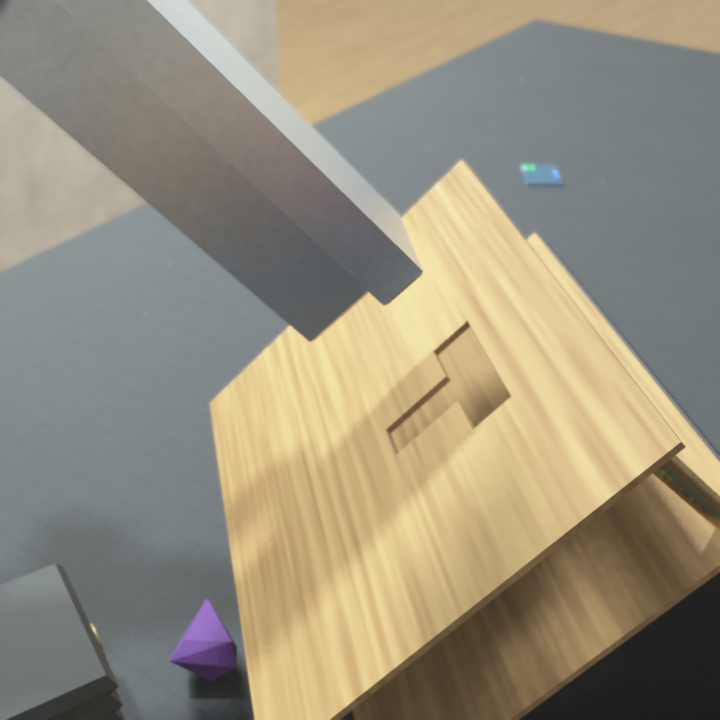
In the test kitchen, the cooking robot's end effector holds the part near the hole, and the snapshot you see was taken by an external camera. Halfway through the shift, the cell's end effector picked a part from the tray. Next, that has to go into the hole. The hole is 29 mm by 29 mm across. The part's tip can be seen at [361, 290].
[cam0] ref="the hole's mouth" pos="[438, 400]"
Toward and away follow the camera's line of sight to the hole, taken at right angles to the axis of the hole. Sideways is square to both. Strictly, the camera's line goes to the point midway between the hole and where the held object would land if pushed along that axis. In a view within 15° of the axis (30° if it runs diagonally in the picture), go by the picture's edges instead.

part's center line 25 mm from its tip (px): [272, 208]
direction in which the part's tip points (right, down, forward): [0.68, 0.59, 0.44]
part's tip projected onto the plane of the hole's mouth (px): [453, 365]
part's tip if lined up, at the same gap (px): [343, 326]

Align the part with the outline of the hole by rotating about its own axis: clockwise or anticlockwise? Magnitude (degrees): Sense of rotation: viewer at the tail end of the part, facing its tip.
1° anticlockwise

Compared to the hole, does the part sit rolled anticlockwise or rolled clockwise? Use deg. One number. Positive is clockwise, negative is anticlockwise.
1

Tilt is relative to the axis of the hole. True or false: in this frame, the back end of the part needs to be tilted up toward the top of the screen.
False

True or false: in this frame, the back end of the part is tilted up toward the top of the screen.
True

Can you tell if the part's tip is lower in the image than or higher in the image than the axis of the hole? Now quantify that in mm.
7.9 mm higher

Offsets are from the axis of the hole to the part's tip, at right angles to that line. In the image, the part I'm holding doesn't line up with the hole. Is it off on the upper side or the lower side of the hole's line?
upper

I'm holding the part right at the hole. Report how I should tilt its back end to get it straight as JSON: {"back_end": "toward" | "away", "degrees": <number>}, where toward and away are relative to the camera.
{"back_end": "toward", "degrees": 6}

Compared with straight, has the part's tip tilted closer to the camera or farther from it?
Closer to the camera.
